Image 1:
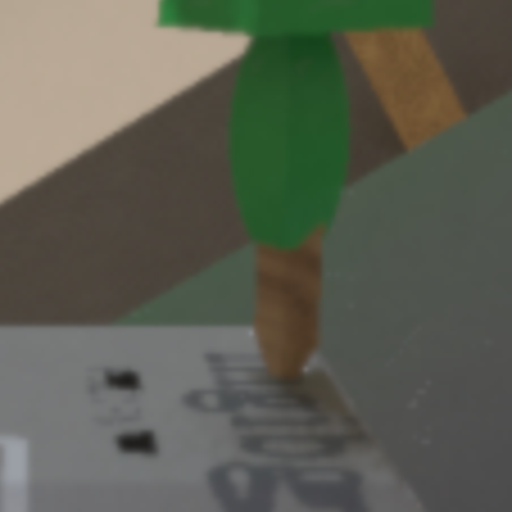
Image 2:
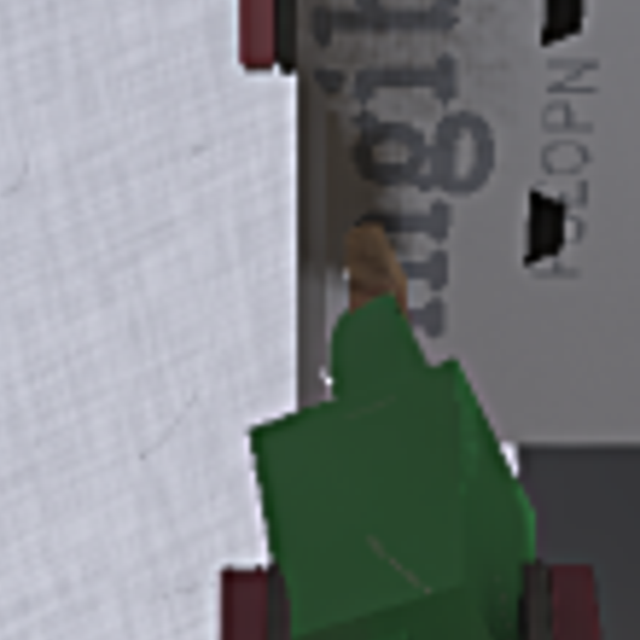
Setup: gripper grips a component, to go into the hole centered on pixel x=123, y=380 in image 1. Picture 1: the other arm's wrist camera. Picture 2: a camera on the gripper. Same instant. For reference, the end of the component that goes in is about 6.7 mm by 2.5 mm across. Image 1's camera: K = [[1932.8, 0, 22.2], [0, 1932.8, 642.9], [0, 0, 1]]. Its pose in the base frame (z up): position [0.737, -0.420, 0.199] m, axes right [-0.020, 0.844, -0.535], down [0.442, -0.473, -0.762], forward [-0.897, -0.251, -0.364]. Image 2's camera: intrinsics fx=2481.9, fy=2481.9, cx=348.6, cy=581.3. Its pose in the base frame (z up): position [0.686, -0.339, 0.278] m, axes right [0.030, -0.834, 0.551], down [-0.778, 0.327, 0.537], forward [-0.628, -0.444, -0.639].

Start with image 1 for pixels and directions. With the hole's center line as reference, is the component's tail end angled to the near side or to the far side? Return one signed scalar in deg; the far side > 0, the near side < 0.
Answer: 0
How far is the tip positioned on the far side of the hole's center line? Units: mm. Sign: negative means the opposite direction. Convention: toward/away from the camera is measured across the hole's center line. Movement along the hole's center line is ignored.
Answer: 1.8
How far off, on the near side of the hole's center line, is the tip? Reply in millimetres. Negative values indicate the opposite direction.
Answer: -1.8
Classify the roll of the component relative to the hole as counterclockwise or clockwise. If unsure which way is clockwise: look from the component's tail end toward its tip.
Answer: Counterclockwise
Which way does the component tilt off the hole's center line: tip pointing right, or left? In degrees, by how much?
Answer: Right, 1 degree
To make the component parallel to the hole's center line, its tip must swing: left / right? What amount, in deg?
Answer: Left, 1 degree
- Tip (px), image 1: (281, 374)
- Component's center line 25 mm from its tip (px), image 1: (291, 41)
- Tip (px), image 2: (377, 238)
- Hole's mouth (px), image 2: (545, 228)
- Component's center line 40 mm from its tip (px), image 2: (405, 622)
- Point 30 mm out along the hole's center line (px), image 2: (580, 503)
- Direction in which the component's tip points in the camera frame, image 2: [-0.04, -0.70, 0.72]
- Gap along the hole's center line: 0.4 mm
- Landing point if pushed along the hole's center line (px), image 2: (376, 235)
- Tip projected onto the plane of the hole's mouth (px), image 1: (281, 378)
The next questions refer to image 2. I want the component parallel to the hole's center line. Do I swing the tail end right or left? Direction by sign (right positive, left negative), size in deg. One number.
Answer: -1
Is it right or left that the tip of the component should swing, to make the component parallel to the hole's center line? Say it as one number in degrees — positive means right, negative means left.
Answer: 1
